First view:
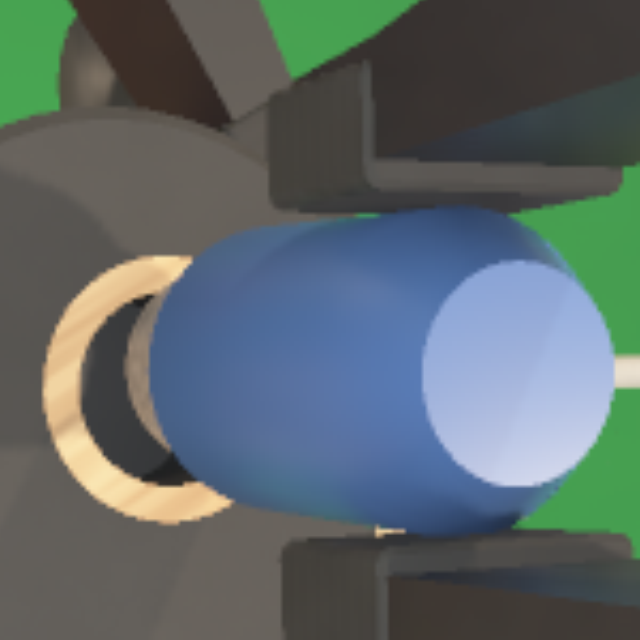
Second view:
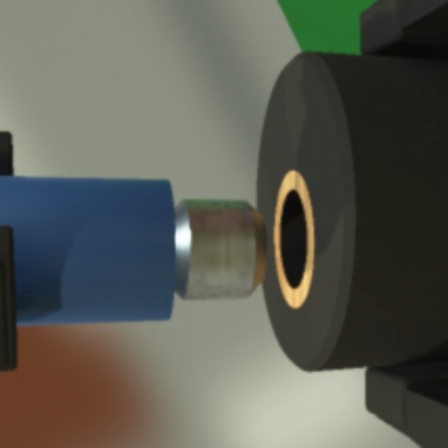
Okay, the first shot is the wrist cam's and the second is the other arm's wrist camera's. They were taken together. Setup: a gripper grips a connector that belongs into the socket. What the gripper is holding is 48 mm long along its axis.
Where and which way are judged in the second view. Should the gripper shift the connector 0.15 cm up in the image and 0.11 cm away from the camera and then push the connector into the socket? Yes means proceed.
Yes. It's already straight, so go ahead.
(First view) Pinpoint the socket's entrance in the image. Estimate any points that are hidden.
[170, 389]
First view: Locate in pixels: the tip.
[205, 366]
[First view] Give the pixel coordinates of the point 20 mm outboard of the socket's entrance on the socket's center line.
[272, 384]
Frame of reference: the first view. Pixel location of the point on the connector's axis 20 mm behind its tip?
[316, 369]
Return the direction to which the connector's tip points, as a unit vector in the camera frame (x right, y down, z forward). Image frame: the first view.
[-0.47, -0.05, 0.88]
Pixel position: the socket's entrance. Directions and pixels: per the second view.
[293, 239]
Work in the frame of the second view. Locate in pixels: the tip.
[259, 249]
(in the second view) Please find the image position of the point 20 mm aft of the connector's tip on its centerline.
[125, 250]
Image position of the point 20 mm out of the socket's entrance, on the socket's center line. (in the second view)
[164, 241]
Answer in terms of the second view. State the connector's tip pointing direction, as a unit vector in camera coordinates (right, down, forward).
[0.93, 0.00, 0.36]
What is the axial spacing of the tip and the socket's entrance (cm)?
0.57
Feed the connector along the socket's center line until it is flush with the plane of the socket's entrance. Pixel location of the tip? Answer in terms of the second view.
[295, 248]
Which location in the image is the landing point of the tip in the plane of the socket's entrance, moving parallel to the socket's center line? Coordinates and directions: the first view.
[177, 368]
